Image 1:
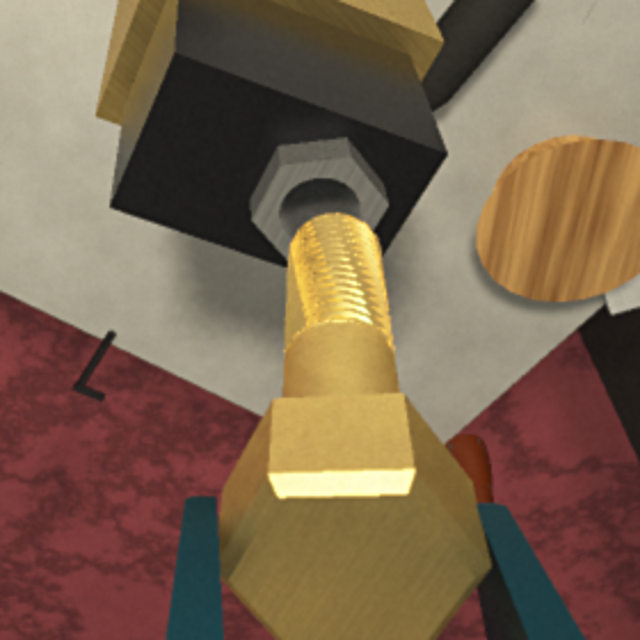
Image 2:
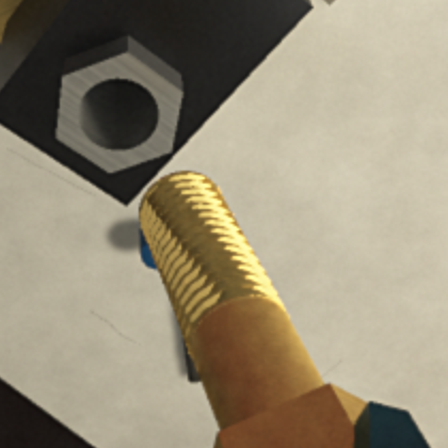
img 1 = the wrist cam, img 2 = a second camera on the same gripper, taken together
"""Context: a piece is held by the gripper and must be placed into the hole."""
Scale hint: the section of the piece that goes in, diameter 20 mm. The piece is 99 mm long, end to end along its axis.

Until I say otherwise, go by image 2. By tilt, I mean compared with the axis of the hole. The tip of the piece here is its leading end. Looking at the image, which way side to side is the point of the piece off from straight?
Left
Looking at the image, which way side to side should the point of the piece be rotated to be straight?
Right
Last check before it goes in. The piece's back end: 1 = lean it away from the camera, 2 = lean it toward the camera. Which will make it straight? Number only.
1
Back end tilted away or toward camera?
toward
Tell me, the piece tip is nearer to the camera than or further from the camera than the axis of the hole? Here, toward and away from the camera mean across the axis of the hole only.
Further
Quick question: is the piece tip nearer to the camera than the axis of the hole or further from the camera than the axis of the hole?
Further
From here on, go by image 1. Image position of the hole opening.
(319, 212)
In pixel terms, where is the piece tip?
(334, 252)
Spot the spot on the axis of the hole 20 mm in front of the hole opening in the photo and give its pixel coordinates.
(327, 257)
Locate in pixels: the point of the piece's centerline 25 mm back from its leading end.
(336, 306)
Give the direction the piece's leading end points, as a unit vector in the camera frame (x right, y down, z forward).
[0.14, -0.44, 0.89]
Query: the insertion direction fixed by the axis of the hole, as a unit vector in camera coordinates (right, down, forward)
[0.05, -0.59, 0.81]
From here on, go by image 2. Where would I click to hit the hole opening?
(118, 115)
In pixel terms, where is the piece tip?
(179, 207)
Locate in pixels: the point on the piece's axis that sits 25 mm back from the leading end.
(208, 270)
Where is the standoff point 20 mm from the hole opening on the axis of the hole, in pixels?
(117, 155)
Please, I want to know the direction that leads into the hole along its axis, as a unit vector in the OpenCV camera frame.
[-0.01, -0.61, 0.79]
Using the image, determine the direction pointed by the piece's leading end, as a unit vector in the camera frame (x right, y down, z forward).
[-0.20, -0.56, 0.80]
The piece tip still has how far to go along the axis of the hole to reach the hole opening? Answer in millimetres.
38.1 mm
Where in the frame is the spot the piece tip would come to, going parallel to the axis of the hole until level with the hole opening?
(173, 124)
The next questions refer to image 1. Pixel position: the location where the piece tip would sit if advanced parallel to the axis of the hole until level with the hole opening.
(318, 164)
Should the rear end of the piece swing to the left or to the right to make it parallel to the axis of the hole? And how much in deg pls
Right, 3°
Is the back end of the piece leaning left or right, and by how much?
Left, 3°
